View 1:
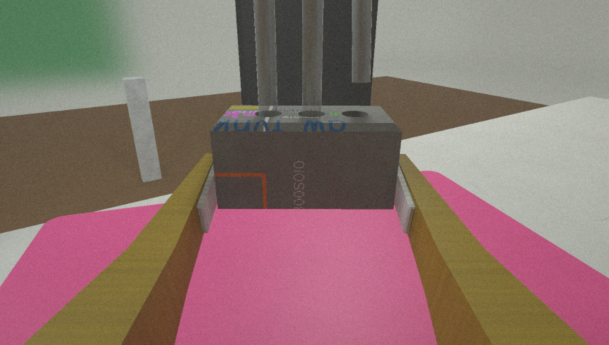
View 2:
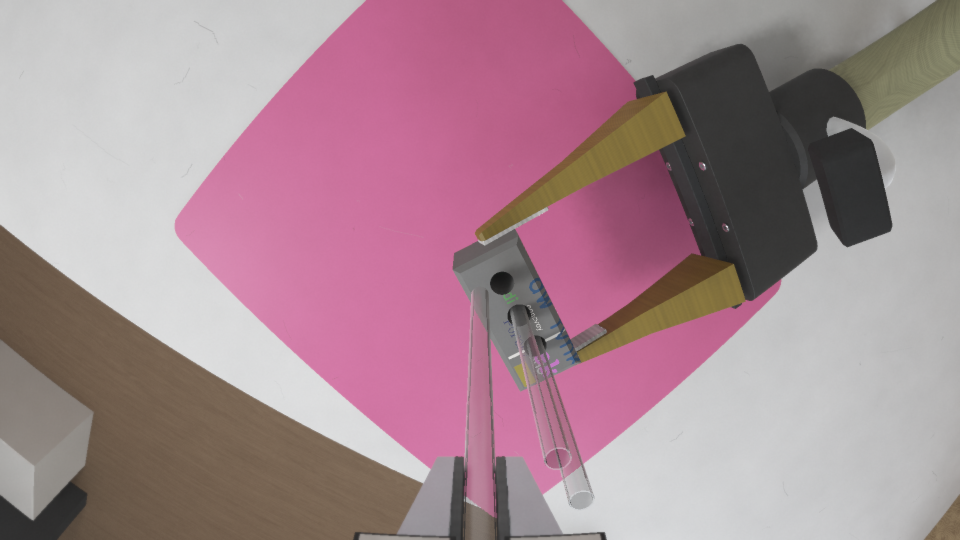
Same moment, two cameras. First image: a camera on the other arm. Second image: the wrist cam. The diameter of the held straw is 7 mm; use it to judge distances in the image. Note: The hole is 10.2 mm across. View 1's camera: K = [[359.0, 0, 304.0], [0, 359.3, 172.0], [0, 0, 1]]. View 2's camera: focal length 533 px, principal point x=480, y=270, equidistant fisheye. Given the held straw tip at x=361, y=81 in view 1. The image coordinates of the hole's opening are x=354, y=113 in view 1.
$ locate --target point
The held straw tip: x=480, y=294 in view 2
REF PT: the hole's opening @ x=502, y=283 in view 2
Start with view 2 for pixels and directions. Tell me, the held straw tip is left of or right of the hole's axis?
left
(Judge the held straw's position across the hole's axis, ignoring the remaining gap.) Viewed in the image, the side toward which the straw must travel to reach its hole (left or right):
Right
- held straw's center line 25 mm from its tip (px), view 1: x=361, y=11
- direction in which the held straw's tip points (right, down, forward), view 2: [0.00, -0.32, 0.95]
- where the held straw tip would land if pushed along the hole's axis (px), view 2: x=479, y=287
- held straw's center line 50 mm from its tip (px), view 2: x=480, y=353
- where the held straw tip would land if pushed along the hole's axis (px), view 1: x=359, y=108
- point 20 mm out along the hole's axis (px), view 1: x=358, y=58
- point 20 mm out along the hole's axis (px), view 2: x=505, y=298
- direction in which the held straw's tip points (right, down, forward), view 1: [0.04, 0.94, 0.35]
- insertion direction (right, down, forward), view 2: [-0.03, -0.26, 0.96]
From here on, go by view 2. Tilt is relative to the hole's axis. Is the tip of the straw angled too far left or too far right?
Too far right
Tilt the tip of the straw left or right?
Left
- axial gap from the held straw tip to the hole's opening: 10 mm
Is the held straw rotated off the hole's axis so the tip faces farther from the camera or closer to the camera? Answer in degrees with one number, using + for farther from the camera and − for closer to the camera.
-3.3
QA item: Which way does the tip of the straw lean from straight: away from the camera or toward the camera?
The tip leans 3.3° toward the camera.
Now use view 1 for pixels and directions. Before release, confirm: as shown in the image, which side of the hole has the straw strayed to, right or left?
Right
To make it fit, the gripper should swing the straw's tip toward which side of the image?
Left
